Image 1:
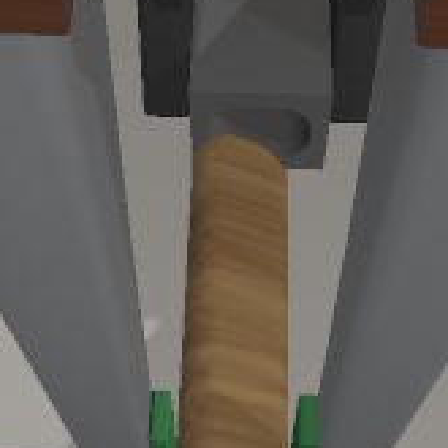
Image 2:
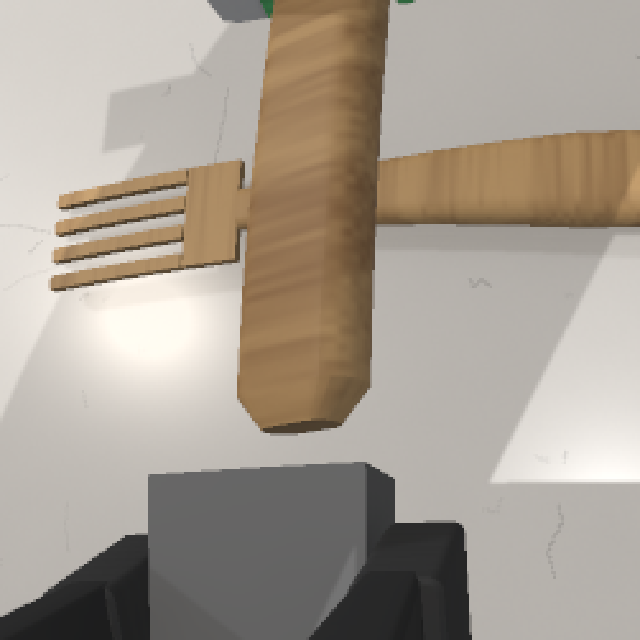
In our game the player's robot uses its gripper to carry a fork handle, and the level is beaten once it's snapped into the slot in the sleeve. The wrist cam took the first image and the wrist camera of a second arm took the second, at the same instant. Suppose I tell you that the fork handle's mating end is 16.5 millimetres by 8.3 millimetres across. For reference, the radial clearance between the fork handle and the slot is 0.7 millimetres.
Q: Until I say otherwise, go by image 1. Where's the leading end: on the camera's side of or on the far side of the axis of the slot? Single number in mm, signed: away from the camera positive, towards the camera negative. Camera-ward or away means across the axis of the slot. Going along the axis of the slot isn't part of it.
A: -1
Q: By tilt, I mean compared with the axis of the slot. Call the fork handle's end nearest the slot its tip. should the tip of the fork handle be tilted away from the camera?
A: yes
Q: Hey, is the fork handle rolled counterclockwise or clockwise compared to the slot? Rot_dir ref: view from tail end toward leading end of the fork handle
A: clockwise
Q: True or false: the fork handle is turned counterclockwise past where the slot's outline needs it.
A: False
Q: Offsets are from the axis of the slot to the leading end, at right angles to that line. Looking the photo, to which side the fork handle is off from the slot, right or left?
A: Left
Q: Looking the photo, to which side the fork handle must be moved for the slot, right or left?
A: Right
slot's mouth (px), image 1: (259, 132)
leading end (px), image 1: (241, 150)
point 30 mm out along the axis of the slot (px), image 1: (258, 271)
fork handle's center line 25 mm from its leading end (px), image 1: (237, 272)
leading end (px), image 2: (301, 427)
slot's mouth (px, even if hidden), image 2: (275, 476)
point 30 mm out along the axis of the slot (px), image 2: (283, 217)
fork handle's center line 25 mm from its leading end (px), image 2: (310, 216)
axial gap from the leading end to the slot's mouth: 5 mm
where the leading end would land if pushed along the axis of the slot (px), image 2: (300, 474)
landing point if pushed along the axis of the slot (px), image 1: (241, 129)
